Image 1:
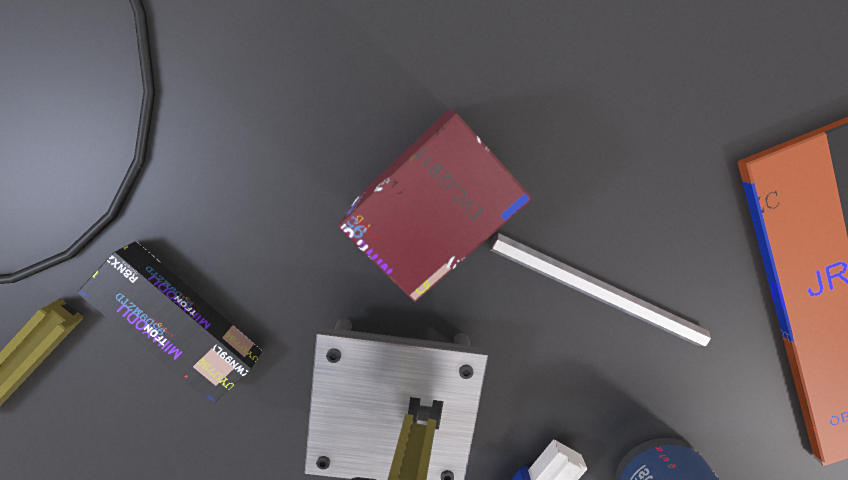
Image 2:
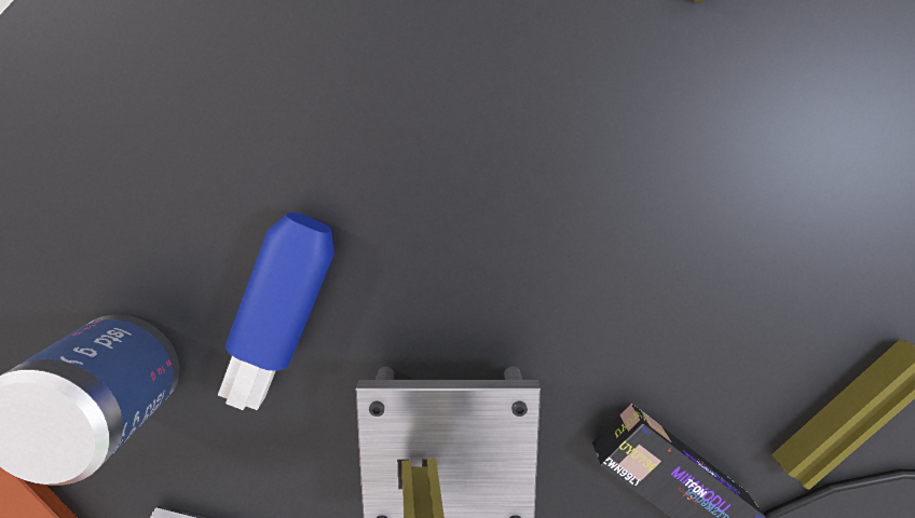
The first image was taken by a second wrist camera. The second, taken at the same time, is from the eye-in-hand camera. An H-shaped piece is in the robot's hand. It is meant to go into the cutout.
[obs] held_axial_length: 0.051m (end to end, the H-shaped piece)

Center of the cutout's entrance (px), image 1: (424, 413)
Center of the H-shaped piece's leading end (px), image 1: (419, 429)
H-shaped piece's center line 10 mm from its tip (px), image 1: (414, 452)
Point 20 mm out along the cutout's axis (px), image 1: (424, 461)
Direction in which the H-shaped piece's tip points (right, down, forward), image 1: [0.13, -0.27, 0.95]
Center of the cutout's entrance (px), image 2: (415, 474)
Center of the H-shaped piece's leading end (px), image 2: (419, 473)
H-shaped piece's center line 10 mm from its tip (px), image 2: (421, 498)
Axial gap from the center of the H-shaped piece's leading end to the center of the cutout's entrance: 3.4 mm
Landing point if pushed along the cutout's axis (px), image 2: (419, 464)
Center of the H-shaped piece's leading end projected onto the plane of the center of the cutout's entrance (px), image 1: (419, 421)
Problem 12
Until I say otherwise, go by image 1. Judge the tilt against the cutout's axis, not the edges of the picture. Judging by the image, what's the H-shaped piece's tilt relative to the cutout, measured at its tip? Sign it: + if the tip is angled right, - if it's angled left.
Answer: 7°
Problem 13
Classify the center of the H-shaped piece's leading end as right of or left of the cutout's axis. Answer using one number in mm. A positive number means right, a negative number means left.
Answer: -1.6
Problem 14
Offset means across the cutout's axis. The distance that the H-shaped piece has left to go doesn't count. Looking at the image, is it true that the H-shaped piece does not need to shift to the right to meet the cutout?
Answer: No
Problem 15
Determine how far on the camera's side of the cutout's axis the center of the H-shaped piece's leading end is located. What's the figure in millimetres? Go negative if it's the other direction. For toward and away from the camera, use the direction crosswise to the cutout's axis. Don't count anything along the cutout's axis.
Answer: -2.9
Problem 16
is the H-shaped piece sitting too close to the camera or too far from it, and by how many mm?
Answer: too far from the camera, 2.9 mm
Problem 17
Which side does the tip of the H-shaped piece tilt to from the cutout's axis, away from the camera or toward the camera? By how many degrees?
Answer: 0°
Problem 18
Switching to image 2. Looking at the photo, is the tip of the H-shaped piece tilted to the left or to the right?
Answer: To the left.
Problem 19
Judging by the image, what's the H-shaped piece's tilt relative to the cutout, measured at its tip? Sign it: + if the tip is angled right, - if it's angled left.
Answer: -7°
